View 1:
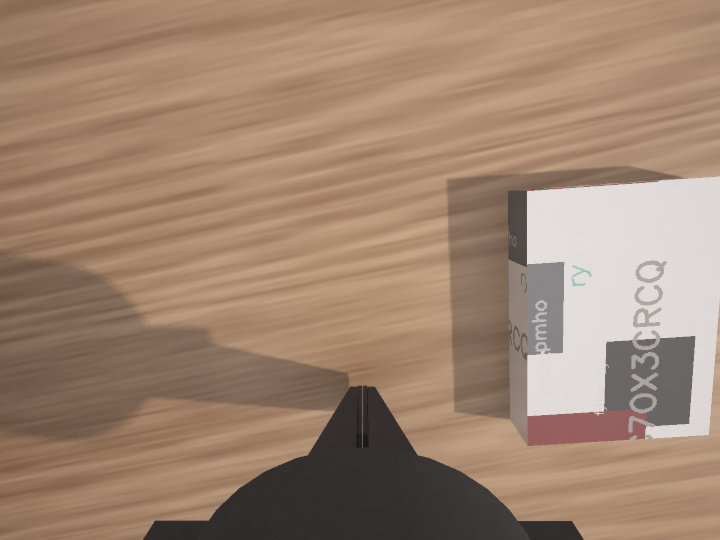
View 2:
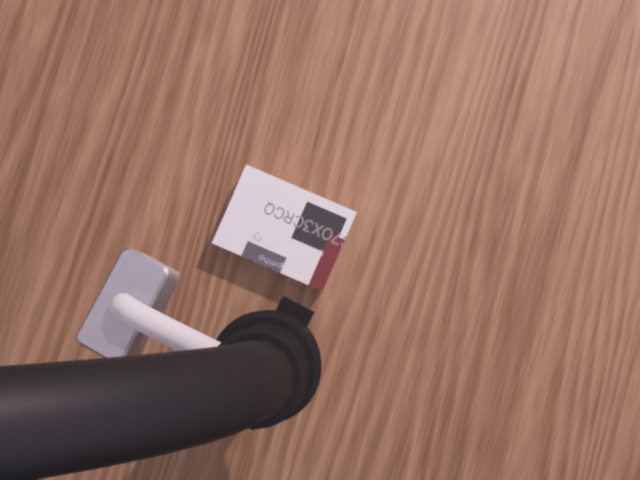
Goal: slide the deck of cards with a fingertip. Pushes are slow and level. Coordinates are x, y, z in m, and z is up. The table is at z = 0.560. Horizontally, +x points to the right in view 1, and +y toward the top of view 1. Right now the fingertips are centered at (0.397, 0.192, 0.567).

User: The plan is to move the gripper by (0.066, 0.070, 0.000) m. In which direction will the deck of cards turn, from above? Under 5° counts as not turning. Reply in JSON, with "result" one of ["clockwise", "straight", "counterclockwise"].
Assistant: {"result": "clockwise"}

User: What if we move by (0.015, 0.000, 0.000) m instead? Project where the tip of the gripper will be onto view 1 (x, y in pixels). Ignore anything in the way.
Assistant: (400, 404)
